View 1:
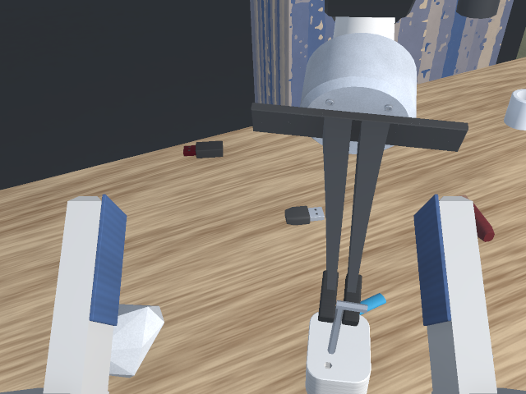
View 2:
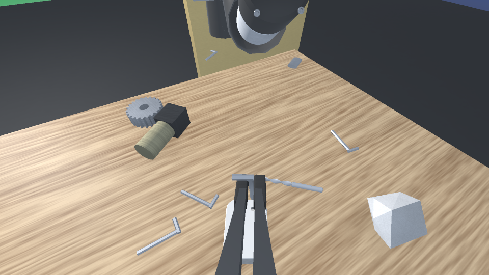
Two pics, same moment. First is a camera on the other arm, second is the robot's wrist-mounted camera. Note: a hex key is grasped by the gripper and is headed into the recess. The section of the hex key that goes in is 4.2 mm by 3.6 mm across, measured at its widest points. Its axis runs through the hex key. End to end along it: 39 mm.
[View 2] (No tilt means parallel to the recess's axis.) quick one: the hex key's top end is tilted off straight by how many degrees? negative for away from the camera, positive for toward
+4°
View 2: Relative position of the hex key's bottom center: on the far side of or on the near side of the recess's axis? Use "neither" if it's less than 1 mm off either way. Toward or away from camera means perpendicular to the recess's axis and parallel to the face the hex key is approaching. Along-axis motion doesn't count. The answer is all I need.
far side
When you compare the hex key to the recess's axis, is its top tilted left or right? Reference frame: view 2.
left
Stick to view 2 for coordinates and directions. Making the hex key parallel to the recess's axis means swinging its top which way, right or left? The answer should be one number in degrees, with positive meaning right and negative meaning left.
4
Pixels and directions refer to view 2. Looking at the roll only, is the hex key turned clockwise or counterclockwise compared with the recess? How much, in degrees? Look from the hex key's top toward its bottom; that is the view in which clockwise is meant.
Can't tell exactly from this view: probably between 28° clockwise and 8° counterclockwise. A closer look or another angle would help.
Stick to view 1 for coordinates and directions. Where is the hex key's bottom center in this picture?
[331, 351]
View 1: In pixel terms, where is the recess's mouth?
[328, 365]
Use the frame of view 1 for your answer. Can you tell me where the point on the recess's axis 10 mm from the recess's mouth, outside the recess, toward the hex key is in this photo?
[328, 355]
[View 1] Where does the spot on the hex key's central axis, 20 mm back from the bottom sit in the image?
[336, 326]
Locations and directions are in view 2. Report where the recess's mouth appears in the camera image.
[253, 209]
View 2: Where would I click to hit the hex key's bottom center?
[252, 197]
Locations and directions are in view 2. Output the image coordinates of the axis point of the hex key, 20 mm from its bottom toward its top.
[251, 187]
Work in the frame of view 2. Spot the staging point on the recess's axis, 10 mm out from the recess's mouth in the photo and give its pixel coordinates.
[253, 204]
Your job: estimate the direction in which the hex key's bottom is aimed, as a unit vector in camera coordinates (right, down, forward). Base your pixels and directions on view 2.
[0.06, 0.60, 0.79]
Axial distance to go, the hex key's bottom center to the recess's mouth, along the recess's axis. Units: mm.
17.8 mm
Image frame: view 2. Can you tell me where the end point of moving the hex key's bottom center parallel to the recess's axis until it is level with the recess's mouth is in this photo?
[252, 206]
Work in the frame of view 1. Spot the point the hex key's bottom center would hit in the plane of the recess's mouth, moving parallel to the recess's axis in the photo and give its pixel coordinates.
[329, 369]
